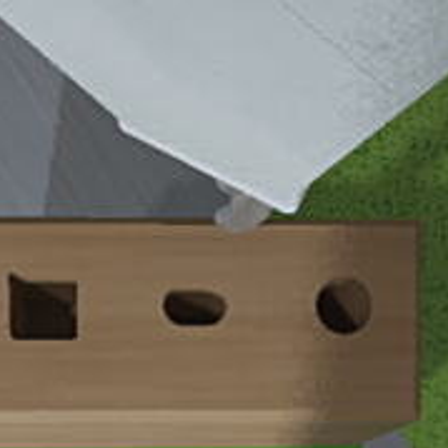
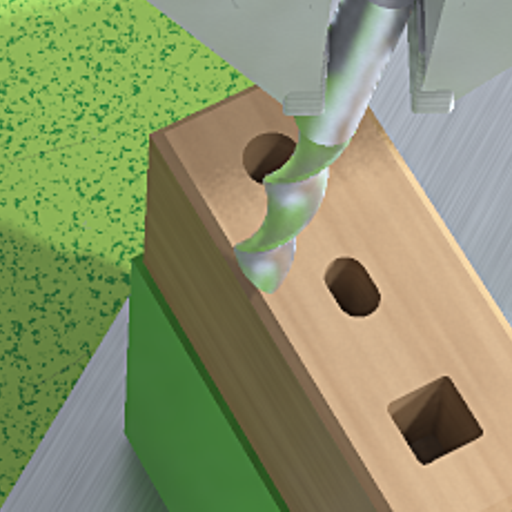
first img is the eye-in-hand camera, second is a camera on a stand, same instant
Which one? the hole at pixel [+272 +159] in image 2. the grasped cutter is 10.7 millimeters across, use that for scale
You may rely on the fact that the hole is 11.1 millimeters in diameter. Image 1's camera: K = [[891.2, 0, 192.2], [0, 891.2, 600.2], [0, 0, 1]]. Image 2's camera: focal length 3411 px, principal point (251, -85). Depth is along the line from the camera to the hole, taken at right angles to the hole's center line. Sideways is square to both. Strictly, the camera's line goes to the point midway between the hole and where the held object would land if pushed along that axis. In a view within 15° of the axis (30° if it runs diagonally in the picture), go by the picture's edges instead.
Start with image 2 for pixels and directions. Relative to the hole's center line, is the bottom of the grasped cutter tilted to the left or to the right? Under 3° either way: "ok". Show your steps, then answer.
Bottom at (256, 269)
50 mm back along its center line: (314, 142)
If it were straight, that would be at (271, 138)
The difference has a component of 42.9 px to the right
At about 6.06 px/mm, that's 42.9 / 6.06 = 7.1 mm
Its tail end leans asin(7.1 / 50) = 8° that way, so its bottom points to the left
=> Left
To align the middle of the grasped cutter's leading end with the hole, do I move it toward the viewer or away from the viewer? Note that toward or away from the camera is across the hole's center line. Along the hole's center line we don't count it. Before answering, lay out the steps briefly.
Image 2: bottom at (256, 269), hole at (272, 159)
Image 1: bottom at (242, 213), hole at (344, 305)
Let g be the gap along the axis, d the offset away from image 2's camera, and s the offset to the right in image 2
s ≈ -0.7 mm
In image 2 it looks -19.7 mm out along the axis: 0.46 g + 0.89 d = -19.7
In image 1 it looks -25.2 mm across the axis (right is positive): 0.99 d + 0.14 s = -25.2
Solving: g = 6.2 mm, d = -25.4 mm
=> Away
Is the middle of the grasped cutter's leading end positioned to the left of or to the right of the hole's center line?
Left
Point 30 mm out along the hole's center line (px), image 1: (386, 258)
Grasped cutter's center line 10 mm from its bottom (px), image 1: (245, 200)
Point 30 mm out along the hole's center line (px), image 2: (282, 80)
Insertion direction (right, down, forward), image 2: [-0.05, 0.52, 0.85]
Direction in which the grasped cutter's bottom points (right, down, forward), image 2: [-0.19, 0.51, 0.84]
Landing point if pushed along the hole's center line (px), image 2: (254, 283)
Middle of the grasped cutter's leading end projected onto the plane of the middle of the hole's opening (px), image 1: (239, 224)
